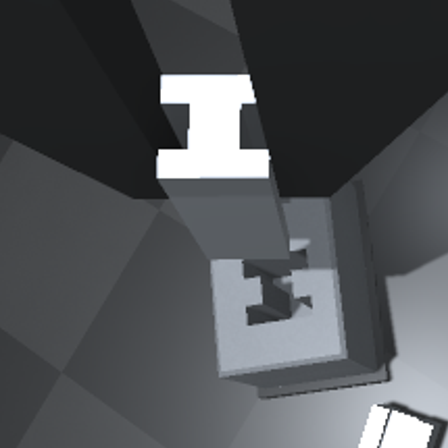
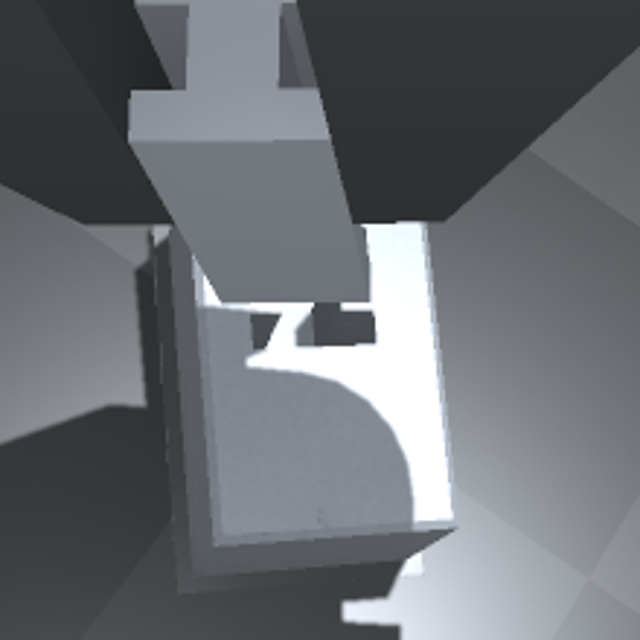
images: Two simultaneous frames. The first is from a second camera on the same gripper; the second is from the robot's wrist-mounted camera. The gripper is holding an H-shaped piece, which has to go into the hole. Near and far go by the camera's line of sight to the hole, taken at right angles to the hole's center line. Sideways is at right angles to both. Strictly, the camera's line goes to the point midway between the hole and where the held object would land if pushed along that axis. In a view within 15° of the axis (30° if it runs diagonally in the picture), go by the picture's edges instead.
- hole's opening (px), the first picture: (276, 287)
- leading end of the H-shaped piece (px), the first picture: (249, 220)
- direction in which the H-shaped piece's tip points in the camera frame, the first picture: [0.00, 0.23, 0.97]
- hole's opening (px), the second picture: (310, 287)
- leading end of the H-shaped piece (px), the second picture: (297, 231)
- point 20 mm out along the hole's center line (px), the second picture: (339, 231)
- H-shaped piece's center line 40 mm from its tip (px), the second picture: (234, 50)
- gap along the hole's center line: 32.7 mm
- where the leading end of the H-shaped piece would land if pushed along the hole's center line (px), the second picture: (256, 324)
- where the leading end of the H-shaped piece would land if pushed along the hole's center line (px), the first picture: (305, 262)

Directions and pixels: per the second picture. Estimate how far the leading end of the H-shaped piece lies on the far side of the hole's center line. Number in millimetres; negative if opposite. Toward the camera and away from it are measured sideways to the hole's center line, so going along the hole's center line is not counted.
-7.1

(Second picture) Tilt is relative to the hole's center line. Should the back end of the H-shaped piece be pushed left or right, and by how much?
Right, 13.1°

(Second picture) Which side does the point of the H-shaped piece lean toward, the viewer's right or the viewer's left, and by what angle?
The viewer's right, 13.1°

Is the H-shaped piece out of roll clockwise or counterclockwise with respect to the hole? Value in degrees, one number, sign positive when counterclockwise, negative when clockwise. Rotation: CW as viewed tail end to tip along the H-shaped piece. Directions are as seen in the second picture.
-5.9

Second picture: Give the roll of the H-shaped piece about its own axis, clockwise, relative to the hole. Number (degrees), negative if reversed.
+5.9

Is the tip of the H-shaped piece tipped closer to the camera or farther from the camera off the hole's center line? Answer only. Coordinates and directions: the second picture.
farther

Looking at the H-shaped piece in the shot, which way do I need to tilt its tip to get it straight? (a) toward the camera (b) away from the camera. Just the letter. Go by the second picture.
a

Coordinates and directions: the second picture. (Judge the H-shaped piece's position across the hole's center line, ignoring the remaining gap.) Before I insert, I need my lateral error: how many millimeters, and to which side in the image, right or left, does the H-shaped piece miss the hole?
3.8 mm, left

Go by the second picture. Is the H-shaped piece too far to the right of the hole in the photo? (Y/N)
N
